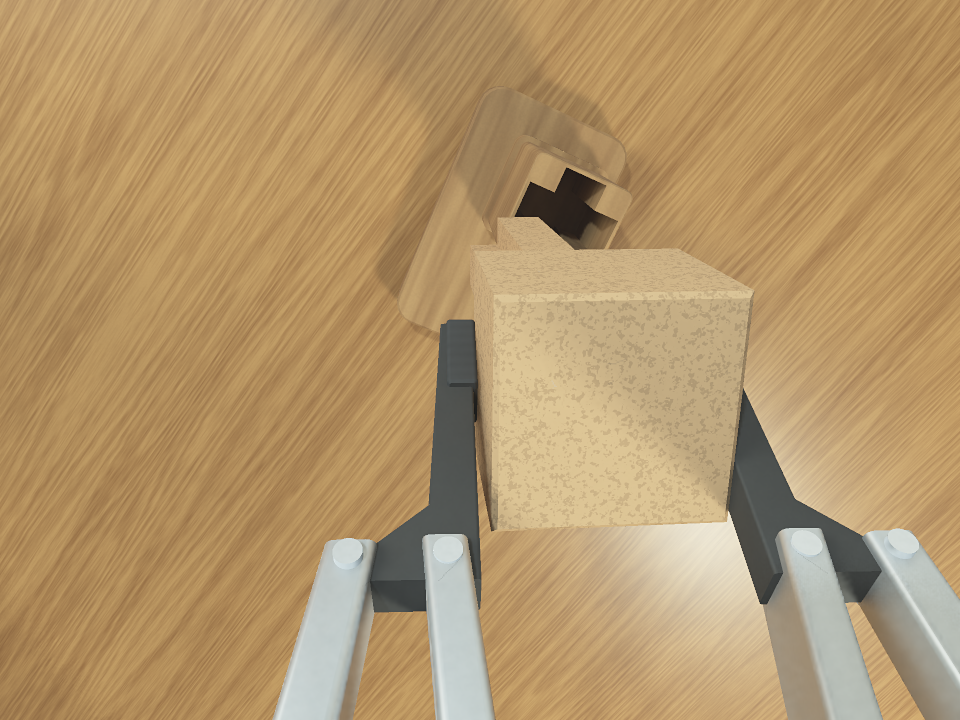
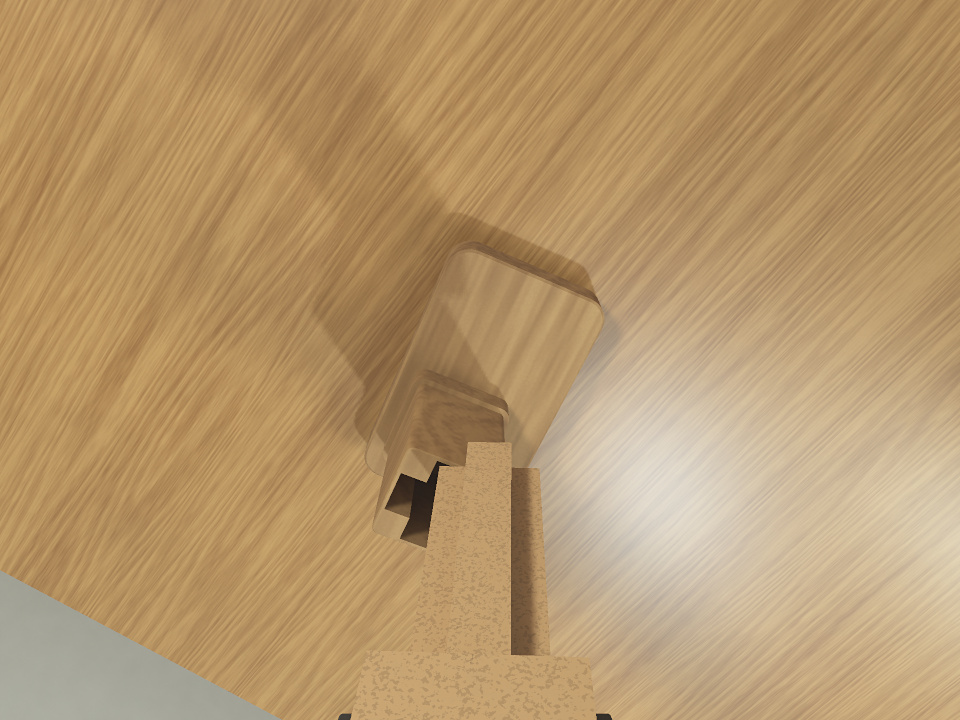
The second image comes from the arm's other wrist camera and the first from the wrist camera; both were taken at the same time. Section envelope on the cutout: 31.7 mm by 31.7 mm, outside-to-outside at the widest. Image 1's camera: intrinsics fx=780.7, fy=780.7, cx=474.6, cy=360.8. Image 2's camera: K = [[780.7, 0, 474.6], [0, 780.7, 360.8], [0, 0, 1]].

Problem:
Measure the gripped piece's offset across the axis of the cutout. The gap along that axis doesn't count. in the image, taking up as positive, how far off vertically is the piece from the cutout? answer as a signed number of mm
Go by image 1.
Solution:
-12.4 mm
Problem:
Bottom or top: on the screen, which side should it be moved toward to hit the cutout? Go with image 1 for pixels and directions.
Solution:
top
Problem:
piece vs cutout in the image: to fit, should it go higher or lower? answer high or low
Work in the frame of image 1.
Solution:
high
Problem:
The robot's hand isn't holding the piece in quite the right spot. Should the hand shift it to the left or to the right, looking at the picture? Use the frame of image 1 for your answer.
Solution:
It should shift it to the right.
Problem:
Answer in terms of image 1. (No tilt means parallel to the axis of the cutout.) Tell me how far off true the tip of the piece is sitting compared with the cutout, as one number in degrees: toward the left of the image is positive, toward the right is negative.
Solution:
2°
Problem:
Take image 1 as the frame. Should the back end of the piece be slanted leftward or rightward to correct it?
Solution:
It should be slanted leftward.
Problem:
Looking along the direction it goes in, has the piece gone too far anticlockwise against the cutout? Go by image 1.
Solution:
Yes
